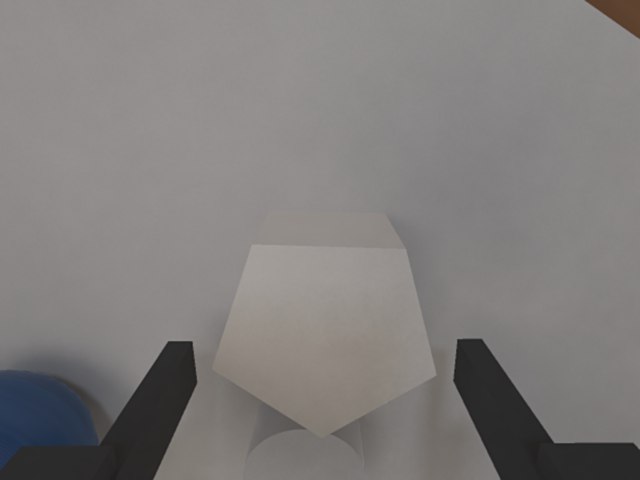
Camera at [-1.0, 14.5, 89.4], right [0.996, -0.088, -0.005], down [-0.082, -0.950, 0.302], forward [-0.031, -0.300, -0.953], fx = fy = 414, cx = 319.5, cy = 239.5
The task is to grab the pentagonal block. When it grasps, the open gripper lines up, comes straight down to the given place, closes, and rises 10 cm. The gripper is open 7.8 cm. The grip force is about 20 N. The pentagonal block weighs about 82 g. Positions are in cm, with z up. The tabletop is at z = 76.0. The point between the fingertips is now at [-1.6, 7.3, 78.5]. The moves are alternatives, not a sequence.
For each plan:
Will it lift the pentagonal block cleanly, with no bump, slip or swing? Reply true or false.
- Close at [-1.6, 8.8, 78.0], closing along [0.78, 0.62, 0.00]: true
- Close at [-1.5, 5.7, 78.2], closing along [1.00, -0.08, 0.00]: false
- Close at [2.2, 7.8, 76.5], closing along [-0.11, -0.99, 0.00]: false
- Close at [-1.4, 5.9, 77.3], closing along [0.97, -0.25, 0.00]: false
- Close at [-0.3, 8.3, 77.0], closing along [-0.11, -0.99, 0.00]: false
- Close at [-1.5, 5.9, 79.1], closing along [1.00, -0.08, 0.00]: false
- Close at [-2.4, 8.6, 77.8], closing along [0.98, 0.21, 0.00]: true
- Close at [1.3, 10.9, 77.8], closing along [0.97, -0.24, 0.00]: false
